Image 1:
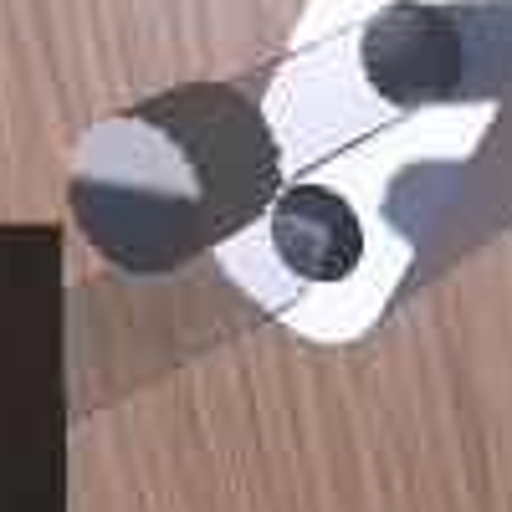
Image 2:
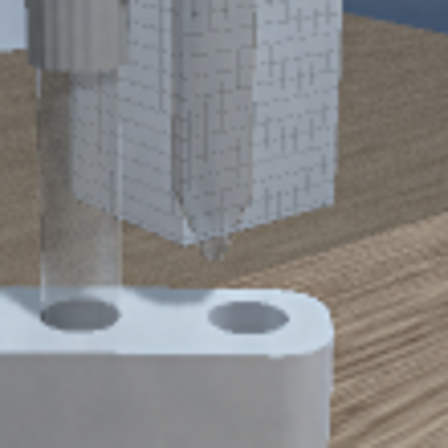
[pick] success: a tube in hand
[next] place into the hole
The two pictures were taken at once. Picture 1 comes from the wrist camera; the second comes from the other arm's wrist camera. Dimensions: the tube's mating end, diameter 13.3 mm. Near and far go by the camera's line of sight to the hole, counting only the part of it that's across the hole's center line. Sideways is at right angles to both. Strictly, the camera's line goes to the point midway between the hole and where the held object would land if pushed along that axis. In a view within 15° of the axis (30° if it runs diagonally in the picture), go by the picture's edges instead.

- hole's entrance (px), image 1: [316, 233]
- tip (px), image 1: [315, 235]
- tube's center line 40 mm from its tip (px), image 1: [121, 330]
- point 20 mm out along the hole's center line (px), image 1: [234, 282]
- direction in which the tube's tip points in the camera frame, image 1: [0.63, -0.25, 0.74]
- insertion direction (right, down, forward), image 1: [0.60, -0.29, 0.75]
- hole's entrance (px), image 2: [247, 317]
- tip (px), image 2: [213, 256]
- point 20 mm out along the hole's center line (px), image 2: [250, 207]
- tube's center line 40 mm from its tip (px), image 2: [213, 30]
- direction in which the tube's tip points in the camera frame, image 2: [0.00, 0.95, 0.31]
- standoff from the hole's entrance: 9.9 mm
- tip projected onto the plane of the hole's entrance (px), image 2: [212, 309]
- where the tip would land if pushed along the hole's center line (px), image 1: [353, 211]

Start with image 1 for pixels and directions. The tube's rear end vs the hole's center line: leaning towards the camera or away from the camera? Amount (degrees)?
0°

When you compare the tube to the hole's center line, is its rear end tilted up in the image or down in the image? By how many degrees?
up, 3°

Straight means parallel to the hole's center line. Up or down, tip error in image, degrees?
Down 3°

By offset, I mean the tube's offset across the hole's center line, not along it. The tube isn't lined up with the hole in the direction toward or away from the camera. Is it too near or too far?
Too near

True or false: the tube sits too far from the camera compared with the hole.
False
